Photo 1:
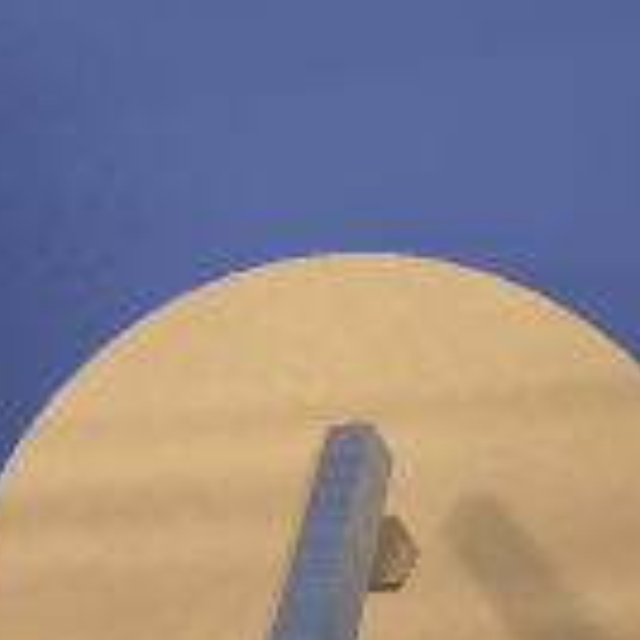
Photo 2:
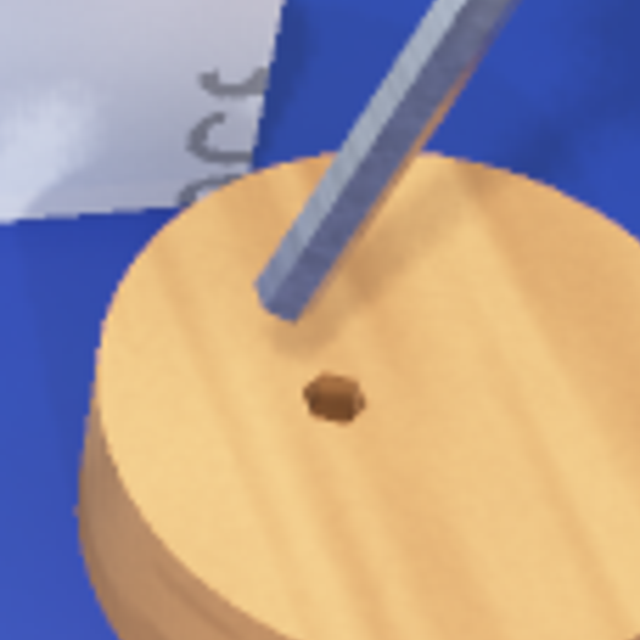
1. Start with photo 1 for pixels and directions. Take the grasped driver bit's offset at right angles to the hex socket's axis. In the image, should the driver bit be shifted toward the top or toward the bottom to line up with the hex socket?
Toward the bottom

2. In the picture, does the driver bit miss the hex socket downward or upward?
It misses upward in the picture.

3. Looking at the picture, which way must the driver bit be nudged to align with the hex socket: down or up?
Down

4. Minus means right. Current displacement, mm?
0.9 mm

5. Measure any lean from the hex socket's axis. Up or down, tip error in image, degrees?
Up 14°

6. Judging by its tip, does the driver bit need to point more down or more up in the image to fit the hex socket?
down

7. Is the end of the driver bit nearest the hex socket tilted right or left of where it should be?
right

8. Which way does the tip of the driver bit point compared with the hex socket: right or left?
Right

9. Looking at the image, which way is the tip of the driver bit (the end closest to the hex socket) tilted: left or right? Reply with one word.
right
